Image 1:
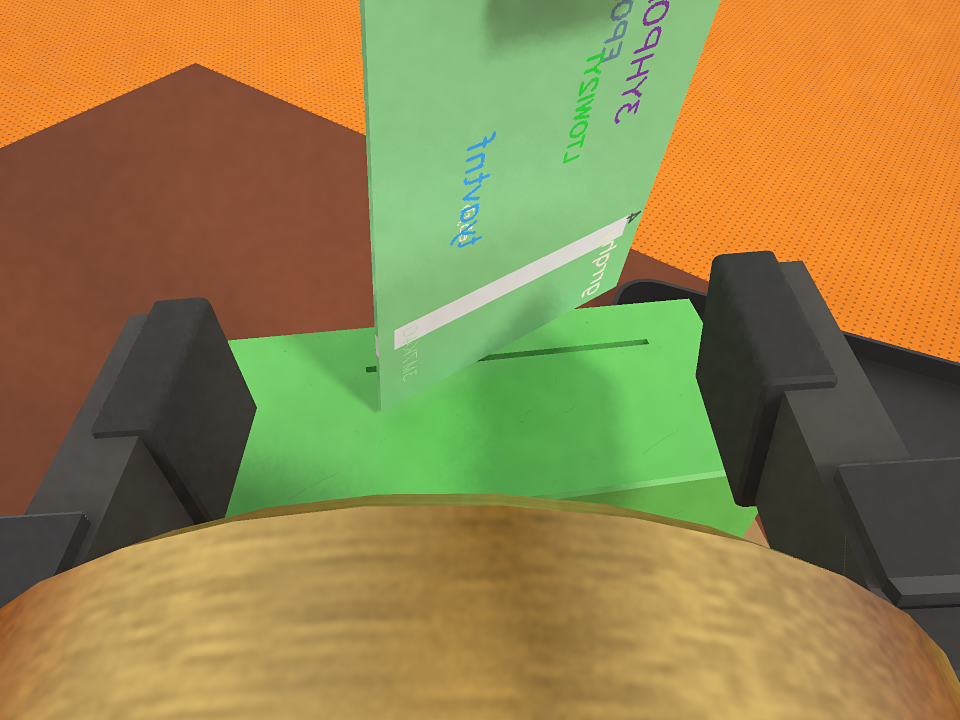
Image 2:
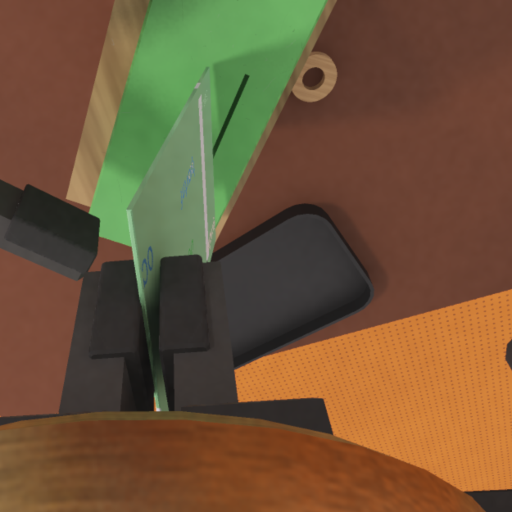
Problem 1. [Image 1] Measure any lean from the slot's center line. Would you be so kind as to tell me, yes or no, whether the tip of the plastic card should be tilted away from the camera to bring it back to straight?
No
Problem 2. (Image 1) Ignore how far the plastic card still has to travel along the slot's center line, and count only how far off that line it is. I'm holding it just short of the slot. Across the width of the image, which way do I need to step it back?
To the right.
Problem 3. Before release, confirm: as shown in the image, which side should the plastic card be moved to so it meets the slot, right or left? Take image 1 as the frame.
Right
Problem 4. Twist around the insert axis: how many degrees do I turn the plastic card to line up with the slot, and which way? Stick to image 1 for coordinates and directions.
25°, clockwise
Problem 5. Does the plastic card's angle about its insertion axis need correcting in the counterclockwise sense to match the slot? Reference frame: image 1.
No.
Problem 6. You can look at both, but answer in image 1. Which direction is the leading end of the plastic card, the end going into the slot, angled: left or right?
left
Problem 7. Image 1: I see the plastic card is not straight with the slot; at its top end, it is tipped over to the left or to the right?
It is tipped to the right.
